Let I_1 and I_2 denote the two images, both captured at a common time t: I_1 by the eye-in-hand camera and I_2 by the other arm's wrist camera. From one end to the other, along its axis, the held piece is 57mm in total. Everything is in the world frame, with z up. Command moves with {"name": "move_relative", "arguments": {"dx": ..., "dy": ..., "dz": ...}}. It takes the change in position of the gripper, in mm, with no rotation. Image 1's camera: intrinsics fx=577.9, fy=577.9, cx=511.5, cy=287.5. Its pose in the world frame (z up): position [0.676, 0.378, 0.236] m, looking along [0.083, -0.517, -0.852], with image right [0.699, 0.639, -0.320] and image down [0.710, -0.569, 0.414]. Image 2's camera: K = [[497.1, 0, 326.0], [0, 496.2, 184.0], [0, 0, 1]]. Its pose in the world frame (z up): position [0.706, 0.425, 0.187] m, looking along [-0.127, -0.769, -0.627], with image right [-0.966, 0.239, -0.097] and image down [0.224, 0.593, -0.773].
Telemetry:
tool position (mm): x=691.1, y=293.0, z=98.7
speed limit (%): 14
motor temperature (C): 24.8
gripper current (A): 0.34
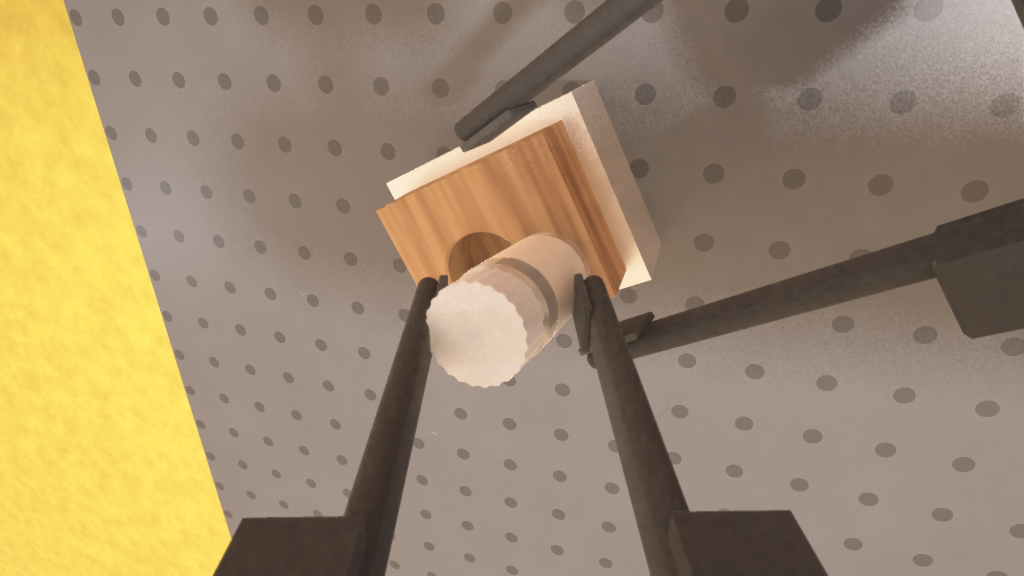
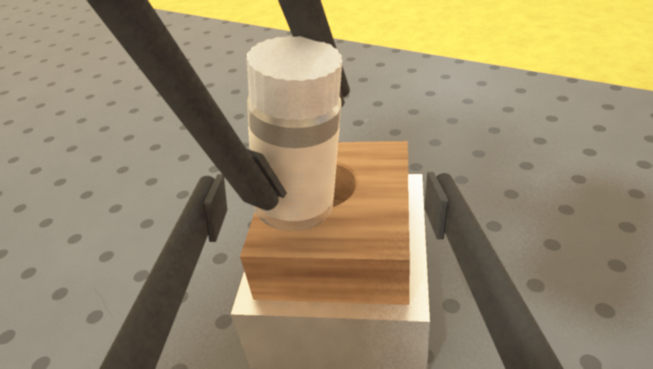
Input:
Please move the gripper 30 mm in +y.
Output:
{"name": "move_relative", "arguments": {"dx": 0.0, "dy": 30.0, "dz": 0.0}}
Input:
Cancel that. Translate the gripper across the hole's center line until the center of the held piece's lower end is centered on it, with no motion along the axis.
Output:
{"name": "move_relative", "arguments": {"dx": -13.6, "dy": -24.7, "dz": 0.0}}
